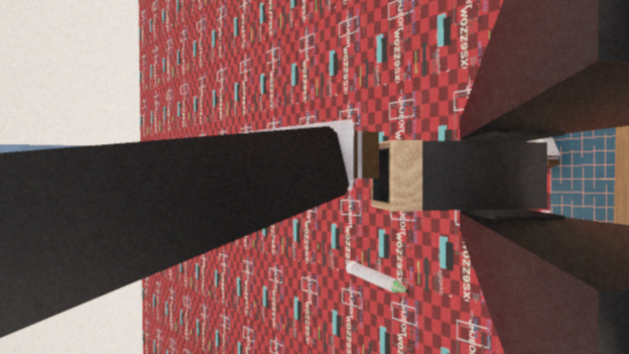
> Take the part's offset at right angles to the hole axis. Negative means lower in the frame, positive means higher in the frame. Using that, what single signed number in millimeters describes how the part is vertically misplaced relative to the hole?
+5 mm
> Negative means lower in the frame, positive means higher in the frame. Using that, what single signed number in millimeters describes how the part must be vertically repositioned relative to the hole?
-5 mm
